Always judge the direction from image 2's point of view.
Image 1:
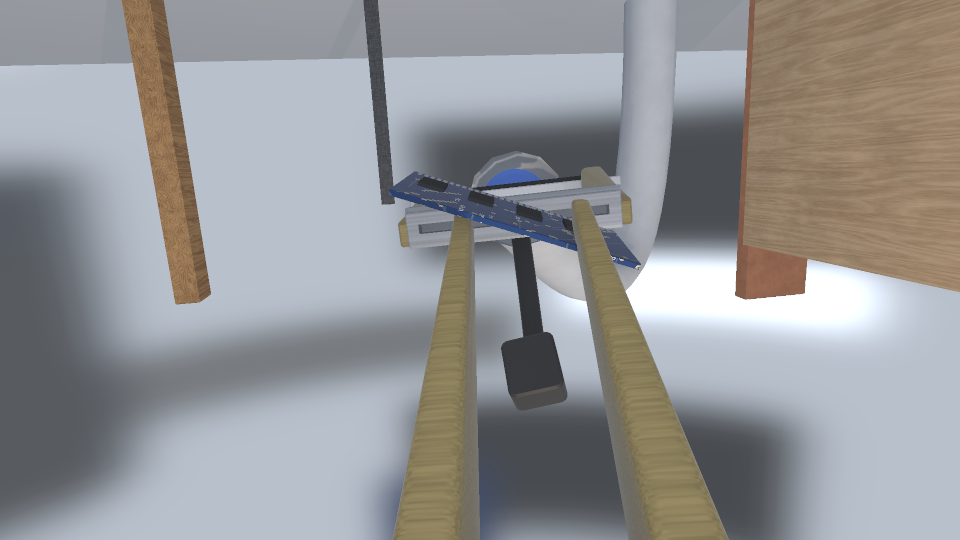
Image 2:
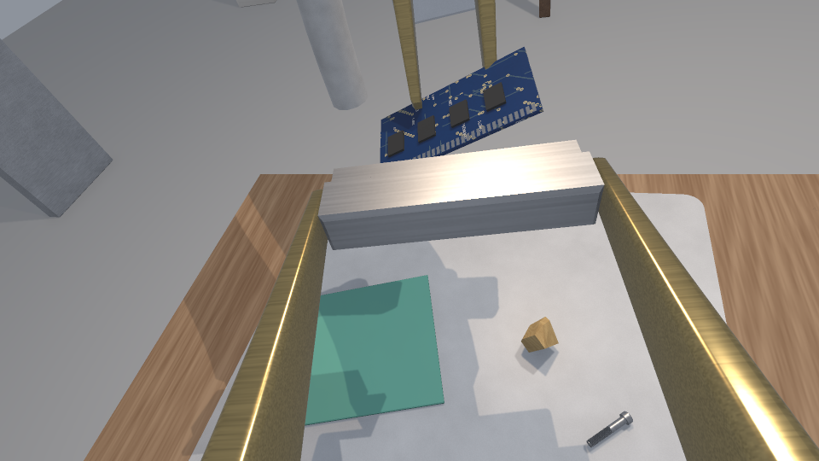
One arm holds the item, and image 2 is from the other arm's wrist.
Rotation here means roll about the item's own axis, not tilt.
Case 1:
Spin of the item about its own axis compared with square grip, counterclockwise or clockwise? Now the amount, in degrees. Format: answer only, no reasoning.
23° counterclockwise
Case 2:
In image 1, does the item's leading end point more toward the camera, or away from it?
away
